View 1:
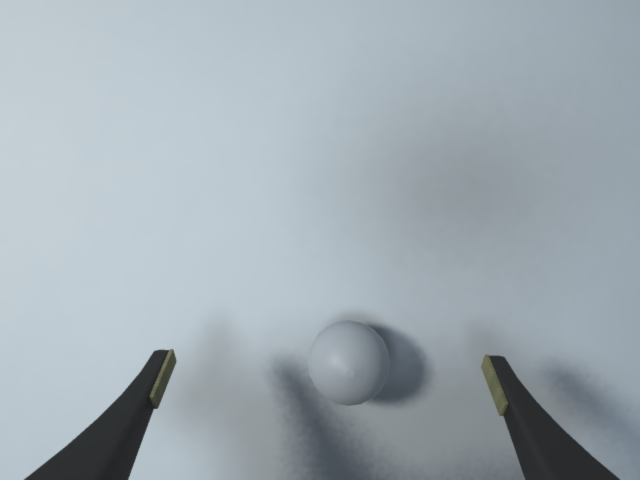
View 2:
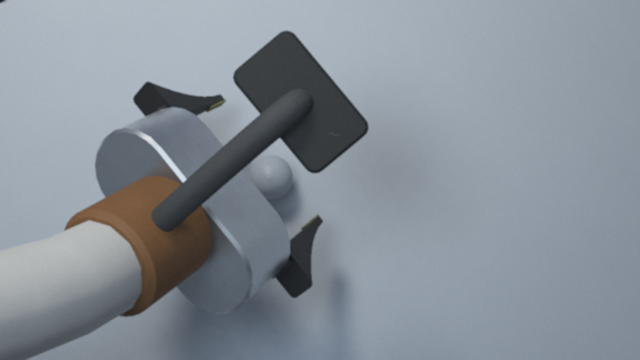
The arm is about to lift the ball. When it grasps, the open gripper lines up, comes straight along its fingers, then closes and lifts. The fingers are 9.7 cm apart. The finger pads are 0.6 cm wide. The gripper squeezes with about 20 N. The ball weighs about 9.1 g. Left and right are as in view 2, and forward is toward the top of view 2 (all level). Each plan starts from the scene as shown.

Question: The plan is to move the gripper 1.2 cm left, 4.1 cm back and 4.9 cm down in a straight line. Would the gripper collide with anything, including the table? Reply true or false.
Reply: true

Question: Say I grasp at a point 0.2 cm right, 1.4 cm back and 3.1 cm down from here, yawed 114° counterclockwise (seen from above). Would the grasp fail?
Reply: No.

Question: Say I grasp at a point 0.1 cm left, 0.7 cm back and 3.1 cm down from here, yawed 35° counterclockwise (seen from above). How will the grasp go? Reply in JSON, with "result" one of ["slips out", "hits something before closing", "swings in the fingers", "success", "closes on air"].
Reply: {"result": "success"}

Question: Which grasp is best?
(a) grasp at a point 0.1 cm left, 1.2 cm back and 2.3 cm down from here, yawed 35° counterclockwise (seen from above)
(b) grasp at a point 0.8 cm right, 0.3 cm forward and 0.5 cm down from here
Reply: (a)
